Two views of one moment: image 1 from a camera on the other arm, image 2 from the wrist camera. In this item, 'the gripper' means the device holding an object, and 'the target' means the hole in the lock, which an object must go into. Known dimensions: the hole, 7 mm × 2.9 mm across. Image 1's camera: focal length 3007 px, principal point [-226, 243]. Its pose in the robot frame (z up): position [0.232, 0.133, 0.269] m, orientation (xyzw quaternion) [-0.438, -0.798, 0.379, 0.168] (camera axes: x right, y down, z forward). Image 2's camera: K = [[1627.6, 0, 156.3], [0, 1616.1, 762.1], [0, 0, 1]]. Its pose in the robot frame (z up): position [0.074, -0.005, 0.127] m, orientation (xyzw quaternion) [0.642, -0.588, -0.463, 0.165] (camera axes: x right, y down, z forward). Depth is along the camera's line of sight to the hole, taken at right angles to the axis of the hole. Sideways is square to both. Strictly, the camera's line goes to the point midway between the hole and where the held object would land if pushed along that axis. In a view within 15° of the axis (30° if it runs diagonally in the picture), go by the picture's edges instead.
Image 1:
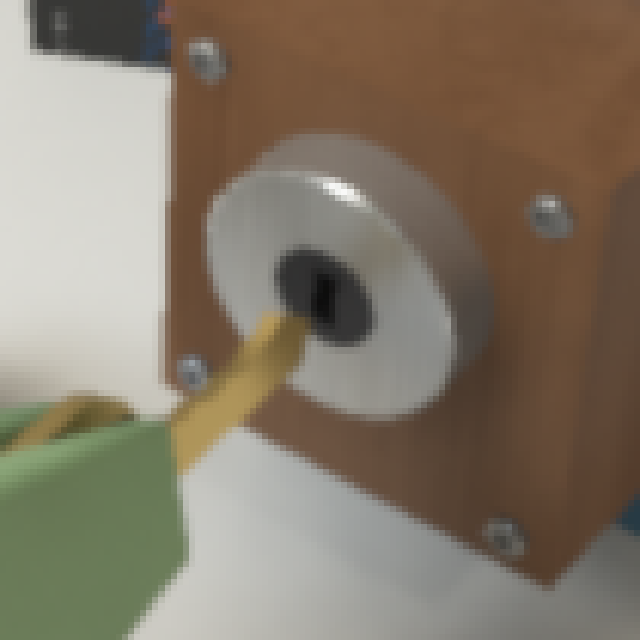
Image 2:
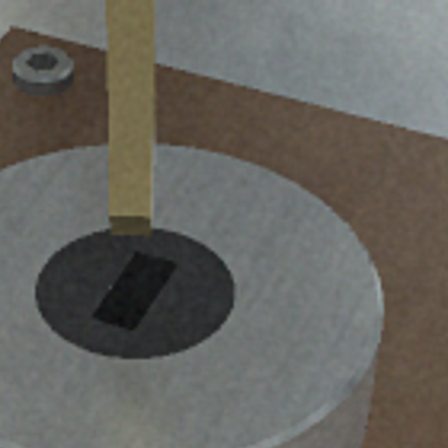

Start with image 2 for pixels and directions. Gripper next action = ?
Turn the object 22 degrees clockwise, as seen from its tail end. Then guide it straight in.
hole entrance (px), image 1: [324, 297]
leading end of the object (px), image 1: [298, 323]
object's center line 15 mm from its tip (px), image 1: [214, 401]
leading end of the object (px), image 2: [132, 225]
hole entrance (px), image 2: [135, 290]
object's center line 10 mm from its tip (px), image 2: [131, 73]
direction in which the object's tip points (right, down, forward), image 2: [-0.01, 0.56, 0.83]
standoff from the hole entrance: 4.9 mm
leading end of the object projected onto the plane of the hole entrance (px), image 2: [132, 290]
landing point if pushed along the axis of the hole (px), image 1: [325, 298]
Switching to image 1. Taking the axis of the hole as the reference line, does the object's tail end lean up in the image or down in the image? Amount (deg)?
0 degrees
